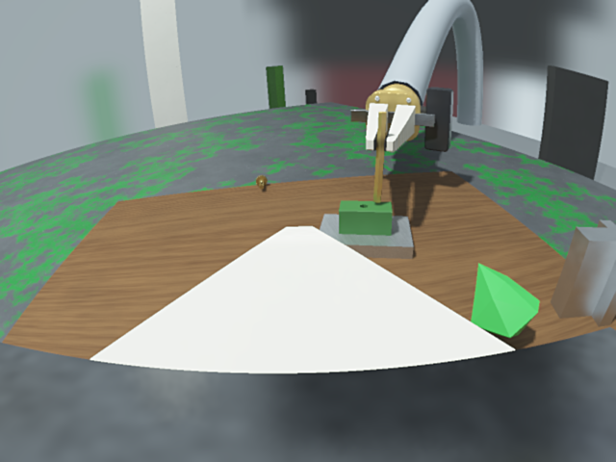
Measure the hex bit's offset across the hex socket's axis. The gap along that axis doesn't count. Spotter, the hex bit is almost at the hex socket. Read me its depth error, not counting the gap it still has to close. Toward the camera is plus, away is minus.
-3.9 mm
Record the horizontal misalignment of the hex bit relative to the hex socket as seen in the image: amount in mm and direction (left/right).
10.6 mm right
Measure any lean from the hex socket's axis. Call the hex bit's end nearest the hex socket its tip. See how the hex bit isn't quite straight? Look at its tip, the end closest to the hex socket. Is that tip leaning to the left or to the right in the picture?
Left
